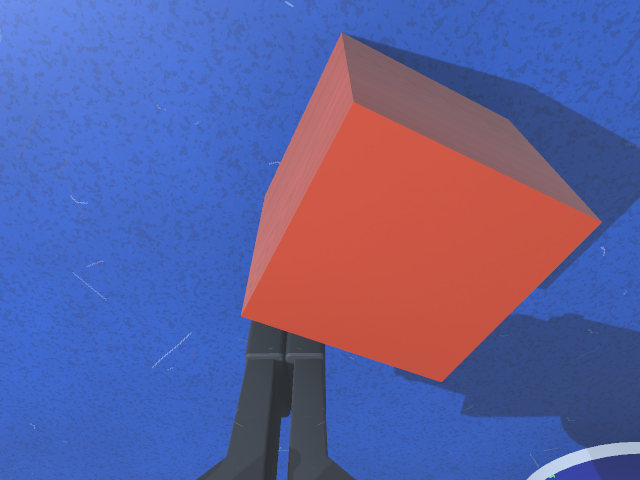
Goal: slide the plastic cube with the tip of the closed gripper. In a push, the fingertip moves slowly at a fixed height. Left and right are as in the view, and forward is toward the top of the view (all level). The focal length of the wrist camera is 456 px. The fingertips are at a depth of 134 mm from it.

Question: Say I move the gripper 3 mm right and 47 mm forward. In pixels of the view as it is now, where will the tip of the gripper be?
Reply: (297, 178)

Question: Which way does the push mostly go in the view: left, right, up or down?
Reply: up

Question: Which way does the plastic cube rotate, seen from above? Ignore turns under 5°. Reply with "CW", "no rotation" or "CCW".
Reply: CW
